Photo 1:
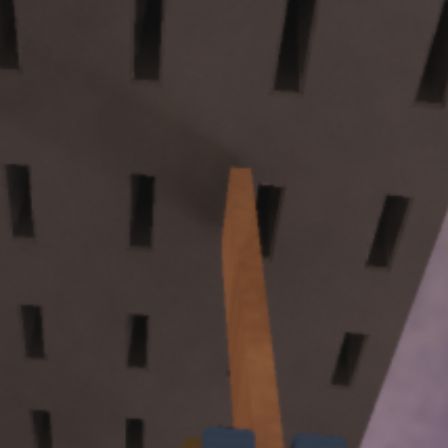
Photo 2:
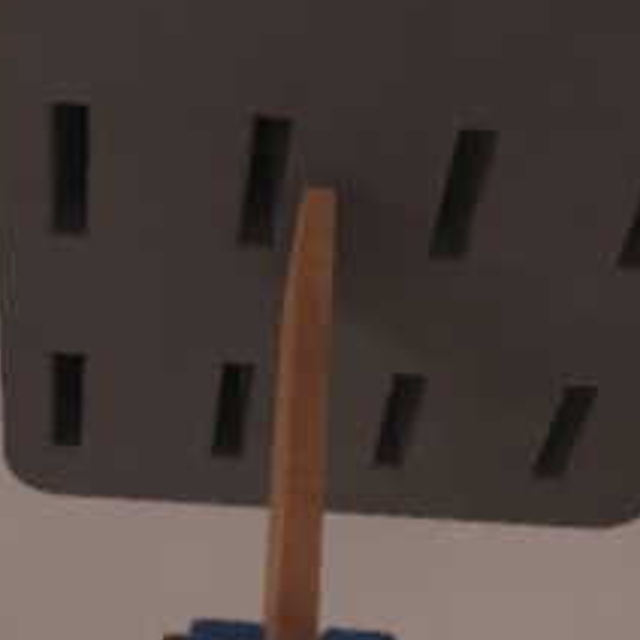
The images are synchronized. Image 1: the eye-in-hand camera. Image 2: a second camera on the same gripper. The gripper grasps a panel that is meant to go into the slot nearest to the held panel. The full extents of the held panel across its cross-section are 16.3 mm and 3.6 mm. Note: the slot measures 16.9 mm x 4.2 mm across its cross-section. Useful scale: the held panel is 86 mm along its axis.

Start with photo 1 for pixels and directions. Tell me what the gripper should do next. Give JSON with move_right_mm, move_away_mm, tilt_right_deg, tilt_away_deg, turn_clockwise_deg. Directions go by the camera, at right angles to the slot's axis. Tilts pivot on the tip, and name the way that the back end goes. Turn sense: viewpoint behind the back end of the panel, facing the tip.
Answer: {"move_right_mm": 5.2, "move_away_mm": 6.1, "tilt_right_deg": -4, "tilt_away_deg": 5, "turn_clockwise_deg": 0}
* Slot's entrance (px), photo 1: (264, 224)
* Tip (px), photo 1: (235, 207)
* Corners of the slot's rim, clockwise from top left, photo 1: (258, 186), (282, 188), (269, 259), (247, 257)
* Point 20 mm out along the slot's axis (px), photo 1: (263, 300)
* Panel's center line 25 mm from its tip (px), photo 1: (243, 296)
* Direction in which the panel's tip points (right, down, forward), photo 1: [0.01, -0.72, 0.69]
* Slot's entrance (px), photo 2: (265, 186)
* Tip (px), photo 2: (309, 243)
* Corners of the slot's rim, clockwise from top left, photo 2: (256, 118), (293, 120), (274, 248), (239, 246)
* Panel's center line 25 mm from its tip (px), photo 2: (300, 398)
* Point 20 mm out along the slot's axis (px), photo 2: (269, 293)
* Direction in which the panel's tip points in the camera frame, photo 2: [0.12, -0.82, 0.57]
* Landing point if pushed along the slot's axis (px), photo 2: (308, 229)
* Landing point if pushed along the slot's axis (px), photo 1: (236, 198)

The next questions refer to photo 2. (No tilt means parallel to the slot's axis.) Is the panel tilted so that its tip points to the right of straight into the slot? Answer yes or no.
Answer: yes
